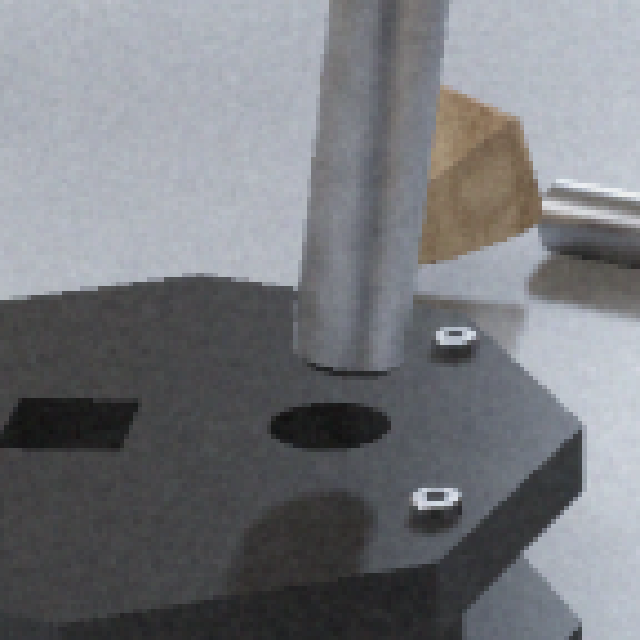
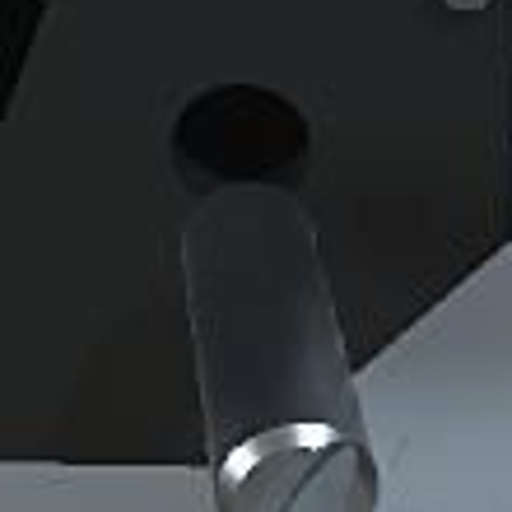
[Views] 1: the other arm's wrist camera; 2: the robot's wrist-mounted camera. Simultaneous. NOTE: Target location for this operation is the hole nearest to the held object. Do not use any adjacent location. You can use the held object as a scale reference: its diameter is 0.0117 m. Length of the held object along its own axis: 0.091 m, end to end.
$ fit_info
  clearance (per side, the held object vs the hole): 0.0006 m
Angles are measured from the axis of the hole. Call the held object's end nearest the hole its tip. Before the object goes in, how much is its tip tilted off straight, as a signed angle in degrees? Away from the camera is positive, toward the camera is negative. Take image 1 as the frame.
-2°

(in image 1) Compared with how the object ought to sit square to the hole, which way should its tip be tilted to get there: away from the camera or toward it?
Away from the camera

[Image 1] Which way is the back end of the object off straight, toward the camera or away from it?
Away from the camera, by 2°.

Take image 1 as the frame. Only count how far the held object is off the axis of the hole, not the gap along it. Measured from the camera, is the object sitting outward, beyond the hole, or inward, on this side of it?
Inward

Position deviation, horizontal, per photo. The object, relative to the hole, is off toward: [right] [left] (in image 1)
Right

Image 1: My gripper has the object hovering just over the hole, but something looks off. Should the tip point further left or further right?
Further right.
